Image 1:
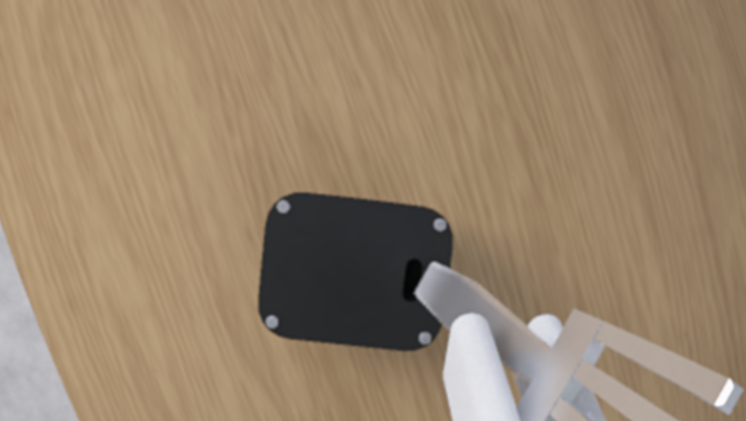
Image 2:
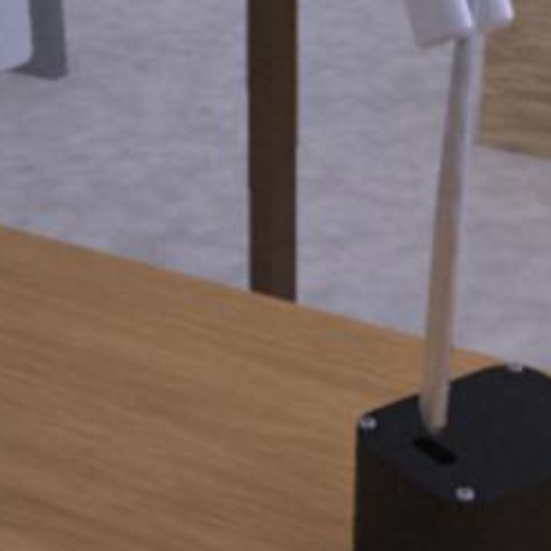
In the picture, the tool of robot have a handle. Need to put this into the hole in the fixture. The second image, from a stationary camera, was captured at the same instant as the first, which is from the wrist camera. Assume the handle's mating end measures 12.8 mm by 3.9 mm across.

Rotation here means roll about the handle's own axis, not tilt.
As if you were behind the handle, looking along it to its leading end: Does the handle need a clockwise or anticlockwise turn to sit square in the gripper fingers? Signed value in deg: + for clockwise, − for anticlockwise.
-28

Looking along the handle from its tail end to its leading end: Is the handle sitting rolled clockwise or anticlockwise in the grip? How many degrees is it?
28° clockwise

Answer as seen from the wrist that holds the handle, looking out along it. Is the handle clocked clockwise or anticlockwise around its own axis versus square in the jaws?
Clockwise

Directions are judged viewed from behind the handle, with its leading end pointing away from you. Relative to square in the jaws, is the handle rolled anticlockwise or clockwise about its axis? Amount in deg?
28° clockwise
